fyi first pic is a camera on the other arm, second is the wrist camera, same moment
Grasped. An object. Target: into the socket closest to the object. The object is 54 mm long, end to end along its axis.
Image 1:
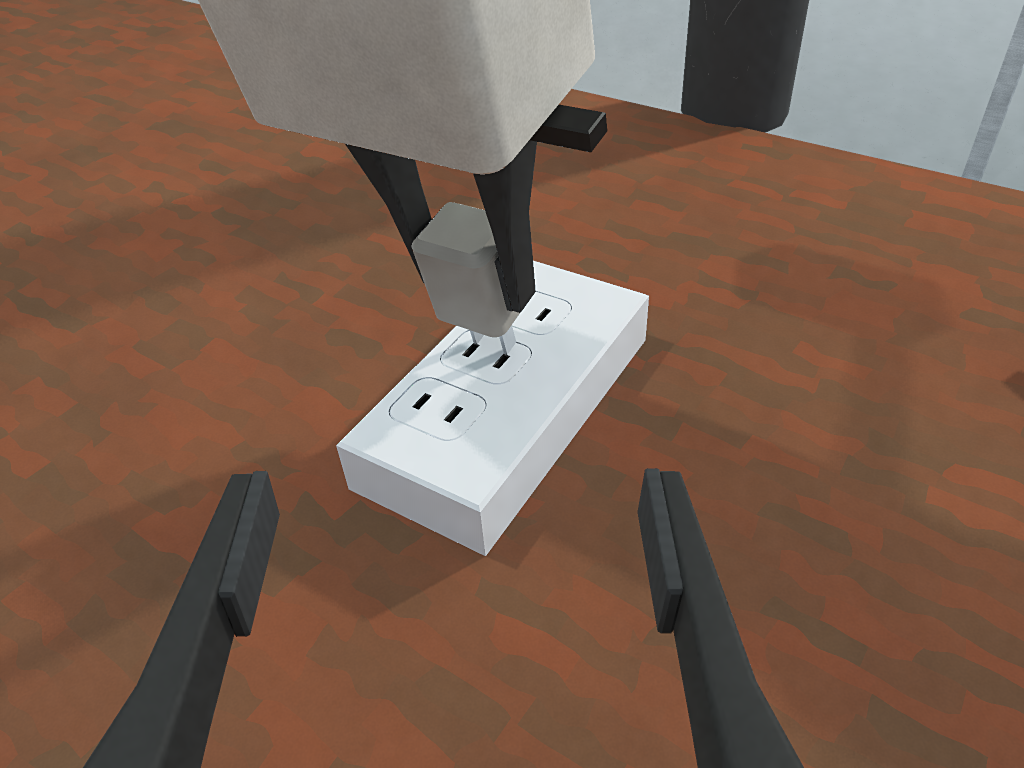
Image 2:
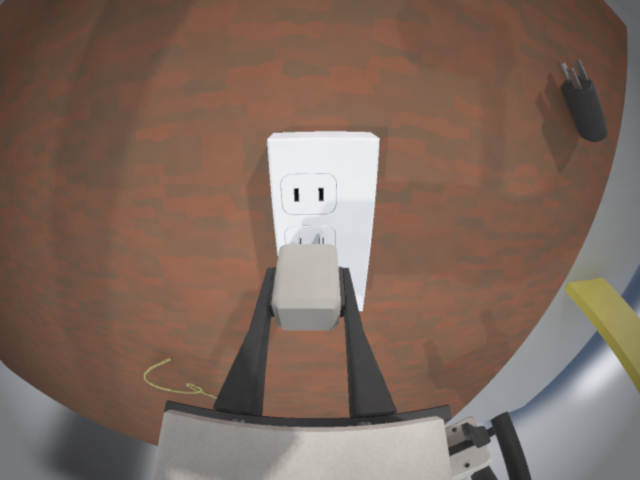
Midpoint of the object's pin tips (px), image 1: (495, 343)
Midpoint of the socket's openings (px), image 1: (485, 355)
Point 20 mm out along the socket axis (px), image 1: (481, 310)
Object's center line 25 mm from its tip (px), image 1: (481, 294)
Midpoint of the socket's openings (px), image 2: (310, 243)
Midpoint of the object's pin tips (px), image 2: (309, 234)
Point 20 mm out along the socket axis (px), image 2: (310, 264)
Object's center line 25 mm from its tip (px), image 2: (308, 268)
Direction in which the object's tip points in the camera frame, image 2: [-0.01, -0.67, 0.74]
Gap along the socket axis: 0.0009 m
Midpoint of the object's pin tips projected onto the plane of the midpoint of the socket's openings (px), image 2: (309, 233)
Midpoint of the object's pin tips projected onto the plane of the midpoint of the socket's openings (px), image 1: (495, 345)
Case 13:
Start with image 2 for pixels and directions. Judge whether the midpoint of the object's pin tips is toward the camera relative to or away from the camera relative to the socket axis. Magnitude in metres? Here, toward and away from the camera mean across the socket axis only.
0.0063 m toward
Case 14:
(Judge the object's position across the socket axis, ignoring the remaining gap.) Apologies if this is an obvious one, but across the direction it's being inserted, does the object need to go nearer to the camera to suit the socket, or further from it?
further
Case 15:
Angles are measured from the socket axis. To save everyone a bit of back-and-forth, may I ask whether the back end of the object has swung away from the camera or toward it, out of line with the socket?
Away
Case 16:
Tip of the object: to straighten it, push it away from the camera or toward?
Away
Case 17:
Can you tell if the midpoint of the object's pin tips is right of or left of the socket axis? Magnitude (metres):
0.0003 m left
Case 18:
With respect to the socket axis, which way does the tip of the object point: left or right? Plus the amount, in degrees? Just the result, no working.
1.2° right
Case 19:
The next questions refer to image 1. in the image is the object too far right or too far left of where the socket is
too far right
